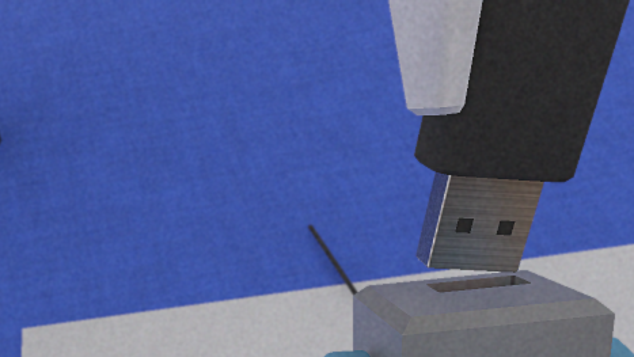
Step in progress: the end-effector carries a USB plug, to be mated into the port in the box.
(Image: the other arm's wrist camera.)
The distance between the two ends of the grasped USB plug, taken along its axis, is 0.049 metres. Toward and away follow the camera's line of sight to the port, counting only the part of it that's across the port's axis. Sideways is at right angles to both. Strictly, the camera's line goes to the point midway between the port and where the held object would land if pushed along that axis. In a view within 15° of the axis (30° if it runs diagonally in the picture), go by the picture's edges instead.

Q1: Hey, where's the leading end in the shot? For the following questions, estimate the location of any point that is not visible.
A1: (465, 264)
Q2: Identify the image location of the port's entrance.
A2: (477, 283)
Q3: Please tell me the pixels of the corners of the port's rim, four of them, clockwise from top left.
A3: (424, 284), (514, 275), (533, 283), (439, 292)
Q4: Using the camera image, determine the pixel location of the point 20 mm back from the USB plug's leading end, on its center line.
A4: (509, 101)
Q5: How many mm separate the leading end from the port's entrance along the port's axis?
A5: 4 mm
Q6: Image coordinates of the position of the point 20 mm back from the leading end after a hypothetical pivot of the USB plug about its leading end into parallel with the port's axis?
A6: (473, 99)
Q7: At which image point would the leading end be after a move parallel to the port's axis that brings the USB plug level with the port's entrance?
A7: (464, 294)
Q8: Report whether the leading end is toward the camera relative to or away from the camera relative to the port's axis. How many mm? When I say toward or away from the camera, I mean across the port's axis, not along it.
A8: 6 mm toward
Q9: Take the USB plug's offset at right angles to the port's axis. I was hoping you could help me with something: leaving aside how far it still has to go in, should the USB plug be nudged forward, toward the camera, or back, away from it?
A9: back
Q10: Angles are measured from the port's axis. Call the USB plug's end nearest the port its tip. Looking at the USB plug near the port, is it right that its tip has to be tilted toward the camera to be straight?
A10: Yes
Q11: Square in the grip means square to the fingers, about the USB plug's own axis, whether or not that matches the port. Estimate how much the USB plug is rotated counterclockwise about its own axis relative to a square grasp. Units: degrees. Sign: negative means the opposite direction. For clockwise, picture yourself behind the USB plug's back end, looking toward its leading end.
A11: -26
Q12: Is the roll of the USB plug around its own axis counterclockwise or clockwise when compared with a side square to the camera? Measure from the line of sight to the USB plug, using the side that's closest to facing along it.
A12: counterclockwise
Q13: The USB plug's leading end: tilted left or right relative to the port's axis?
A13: left
